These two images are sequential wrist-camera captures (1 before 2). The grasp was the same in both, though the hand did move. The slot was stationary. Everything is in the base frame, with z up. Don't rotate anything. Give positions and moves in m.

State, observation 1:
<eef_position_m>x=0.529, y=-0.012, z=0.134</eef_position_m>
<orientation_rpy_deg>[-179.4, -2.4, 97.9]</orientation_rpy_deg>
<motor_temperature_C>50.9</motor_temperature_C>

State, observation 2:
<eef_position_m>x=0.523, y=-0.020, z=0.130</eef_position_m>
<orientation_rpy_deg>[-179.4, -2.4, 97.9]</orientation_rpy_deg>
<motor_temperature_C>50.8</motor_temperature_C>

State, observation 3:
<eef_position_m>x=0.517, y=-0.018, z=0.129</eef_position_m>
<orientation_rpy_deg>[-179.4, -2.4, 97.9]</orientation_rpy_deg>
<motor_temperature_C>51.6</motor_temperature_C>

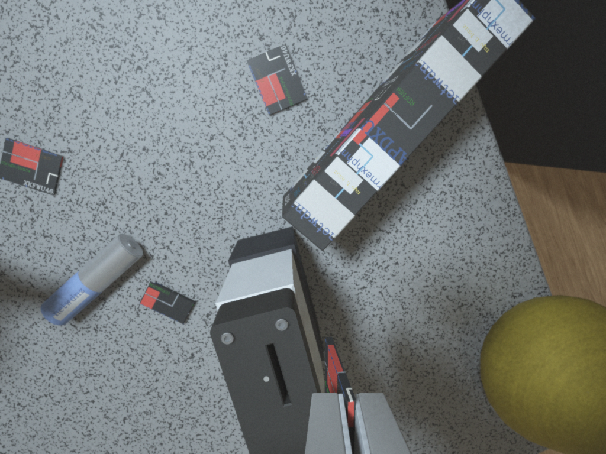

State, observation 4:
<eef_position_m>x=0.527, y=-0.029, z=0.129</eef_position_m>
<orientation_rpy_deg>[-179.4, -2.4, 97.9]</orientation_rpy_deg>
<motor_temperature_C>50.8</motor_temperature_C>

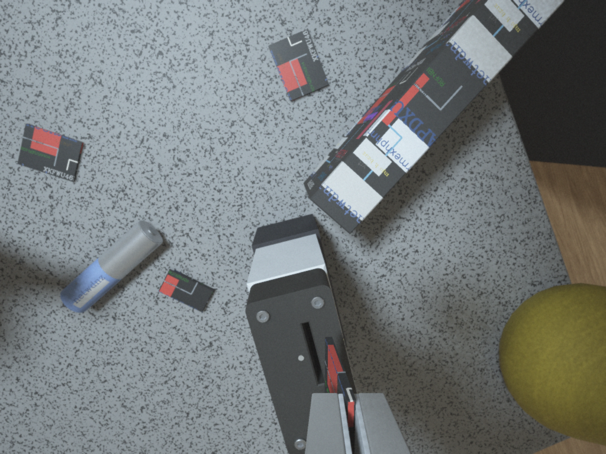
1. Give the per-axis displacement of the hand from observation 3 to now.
x=0.010, y=-0.011, z=0.000

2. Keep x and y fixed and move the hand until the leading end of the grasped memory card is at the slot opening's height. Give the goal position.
x=0.527, y=-0.029, z=0.112

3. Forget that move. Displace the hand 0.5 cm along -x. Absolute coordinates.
x=0.522, y=-0.029, z=0.129
